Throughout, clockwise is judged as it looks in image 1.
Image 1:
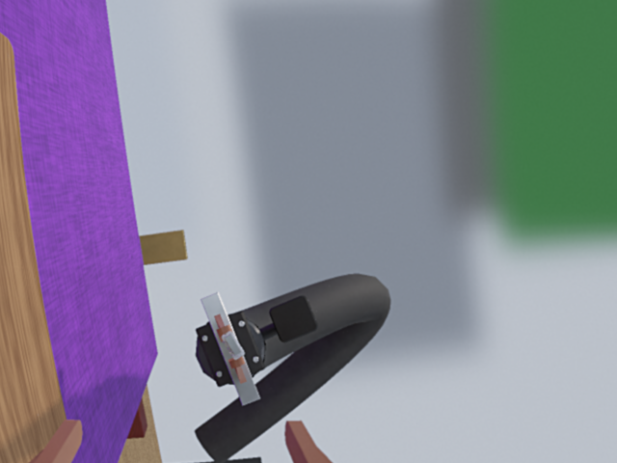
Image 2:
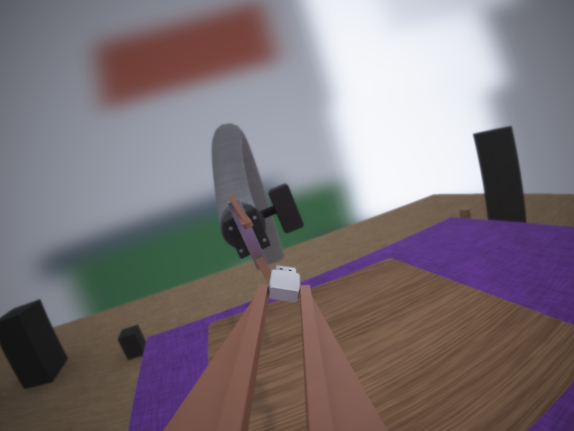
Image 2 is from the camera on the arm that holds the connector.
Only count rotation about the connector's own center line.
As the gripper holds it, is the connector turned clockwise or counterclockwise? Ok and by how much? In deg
counterclockwise, 10 degrees
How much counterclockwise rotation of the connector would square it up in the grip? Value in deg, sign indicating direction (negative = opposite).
-10
